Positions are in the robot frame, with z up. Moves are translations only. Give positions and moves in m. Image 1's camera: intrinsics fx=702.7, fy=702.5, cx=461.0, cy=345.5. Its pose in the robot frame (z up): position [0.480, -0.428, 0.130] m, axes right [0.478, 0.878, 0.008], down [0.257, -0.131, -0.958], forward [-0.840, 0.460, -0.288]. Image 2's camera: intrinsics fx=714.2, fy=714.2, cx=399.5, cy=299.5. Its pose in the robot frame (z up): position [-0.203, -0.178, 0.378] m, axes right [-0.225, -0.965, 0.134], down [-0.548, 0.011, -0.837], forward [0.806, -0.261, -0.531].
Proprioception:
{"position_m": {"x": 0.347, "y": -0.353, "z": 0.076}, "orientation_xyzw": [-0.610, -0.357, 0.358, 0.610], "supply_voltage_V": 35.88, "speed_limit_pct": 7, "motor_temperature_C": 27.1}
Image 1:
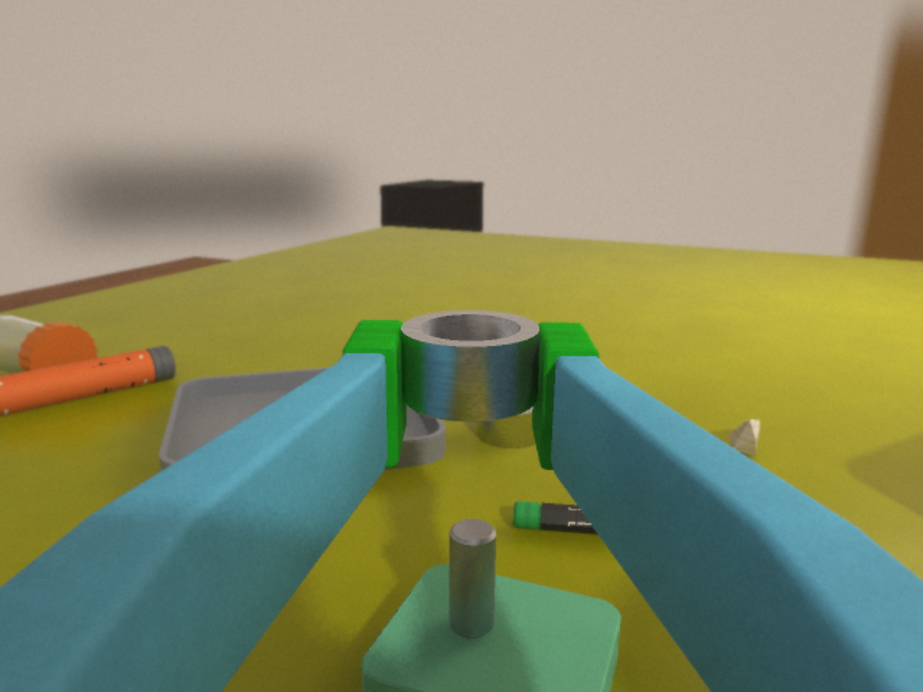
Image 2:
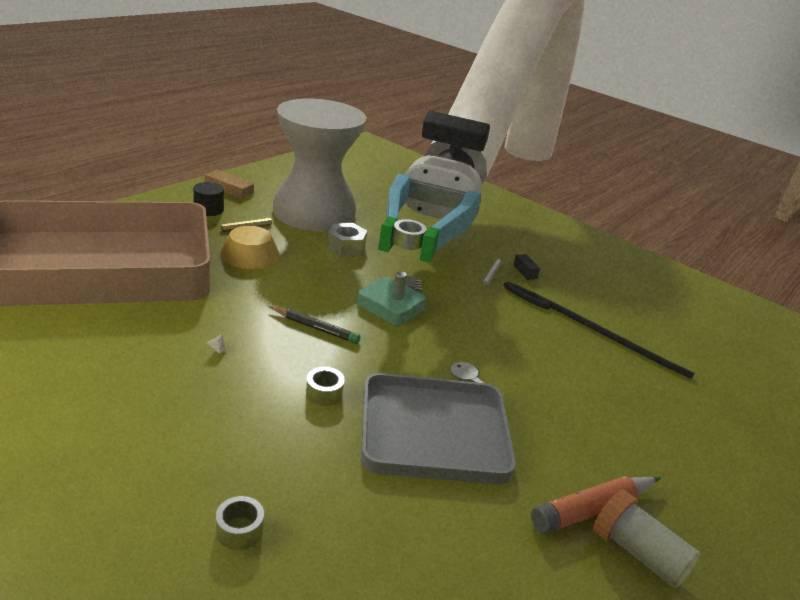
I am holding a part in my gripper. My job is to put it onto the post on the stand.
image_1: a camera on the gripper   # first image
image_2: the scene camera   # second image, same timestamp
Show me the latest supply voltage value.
35.88 V

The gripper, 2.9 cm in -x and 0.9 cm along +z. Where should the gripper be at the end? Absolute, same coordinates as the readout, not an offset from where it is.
{"x": 0.318, "y": -0.353, "z": 0.085}
